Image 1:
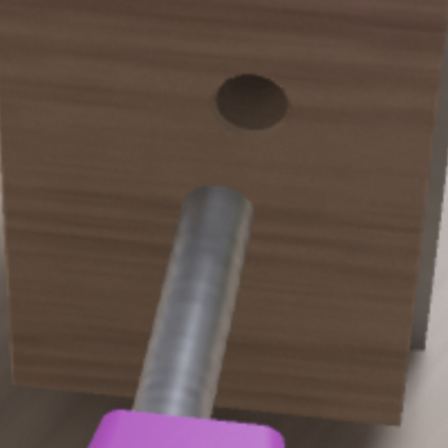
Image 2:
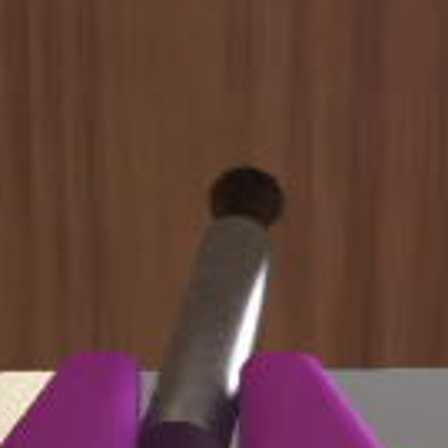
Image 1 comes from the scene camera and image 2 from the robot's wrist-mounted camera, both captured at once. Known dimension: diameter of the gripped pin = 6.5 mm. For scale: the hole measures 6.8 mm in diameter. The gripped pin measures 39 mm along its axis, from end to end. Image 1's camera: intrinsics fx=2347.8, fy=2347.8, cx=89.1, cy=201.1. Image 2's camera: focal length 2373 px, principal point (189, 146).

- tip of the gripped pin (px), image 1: (218, 209)
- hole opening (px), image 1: (251, 106)
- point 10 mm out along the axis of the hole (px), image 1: (239, 177)
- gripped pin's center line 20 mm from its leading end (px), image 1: (177, 388)
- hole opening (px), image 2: (246, 203)
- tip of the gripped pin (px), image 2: (237, 251)
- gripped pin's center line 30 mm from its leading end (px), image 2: (194, 404)
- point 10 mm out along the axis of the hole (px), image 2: (248, 251)
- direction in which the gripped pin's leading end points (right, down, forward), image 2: [0.12, -0.33, 0.94]
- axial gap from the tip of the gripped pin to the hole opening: 13 mm
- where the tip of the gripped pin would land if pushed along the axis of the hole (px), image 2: (234, 189)
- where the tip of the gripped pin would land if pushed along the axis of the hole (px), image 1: (235, 113)

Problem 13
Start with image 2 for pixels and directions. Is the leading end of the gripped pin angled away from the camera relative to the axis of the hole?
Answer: yes

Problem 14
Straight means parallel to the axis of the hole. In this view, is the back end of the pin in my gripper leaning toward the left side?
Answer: Yes

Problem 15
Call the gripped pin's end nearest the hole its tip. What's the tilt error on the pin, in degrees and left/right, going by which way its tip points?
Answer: 7° right

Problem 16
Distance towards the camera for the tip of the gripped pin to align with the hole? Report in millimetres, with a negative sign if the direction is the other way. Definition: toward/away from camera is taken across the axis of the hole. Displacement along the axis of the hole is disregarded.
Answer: -2

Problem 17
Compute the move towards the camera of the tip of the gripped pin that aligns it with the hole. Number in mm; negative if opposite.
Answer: -2

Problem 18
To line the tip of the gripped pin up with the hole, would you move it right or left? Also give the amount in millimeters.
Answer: right, 1 mm

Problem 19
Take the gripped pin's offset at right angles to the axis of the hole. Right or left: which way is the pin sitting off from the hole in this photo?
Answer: left

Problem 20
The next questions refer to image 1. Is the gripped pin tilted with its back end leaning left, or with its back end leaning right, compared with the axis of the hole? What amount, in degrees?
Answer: left, 3°

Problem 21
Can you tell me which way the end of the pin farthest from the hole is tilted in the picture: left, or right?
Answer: Left

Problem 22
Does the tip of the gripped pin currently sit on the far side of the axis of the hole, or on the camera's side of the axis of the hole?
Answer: far side

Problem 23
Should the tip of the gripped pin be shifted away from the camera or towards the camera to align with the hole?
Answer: towards
